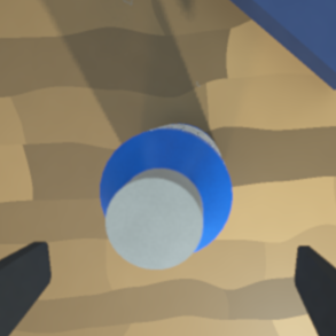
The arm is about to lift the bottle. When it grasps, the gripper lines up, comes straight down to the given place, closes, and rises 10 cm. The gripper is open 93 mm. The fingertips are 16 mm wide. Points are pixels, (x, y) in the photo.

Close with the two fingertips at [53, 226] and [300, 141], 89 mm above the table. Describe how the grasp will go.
It's held firmly, and lifts cleanly.
